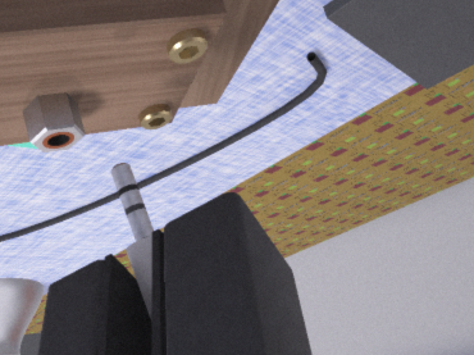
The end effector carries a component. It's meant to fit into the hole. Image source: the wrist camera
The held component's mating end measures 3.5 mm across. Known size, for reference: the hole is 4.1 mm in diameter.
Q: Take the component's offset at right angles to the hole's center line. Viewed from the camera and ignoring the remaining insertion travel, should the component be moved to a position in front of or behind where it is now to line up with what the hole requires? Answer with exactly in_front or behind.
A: behind
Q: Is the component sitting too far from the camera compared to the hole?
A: No
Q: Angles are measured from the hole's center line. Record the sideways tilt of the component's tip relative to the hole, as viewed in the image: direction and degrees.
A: Left, 4.9°
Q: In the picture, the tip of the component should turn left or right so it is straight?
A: right
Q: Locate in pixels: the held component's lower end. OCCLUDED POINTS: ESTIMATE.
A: (119, 165)
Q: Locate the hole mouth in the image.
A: (58, 140)
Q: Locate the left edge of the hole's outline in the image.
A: (47, 143)
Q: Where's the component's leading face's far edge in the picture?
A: (119, 168)
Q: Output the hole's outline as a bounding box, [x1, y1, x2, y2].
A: [47, 134, 69, 146]
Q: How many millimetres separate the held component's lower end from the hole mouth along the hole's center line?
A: 8.7 mm
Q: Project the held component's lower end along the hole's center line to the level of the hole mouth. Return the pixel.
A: (106, 120)
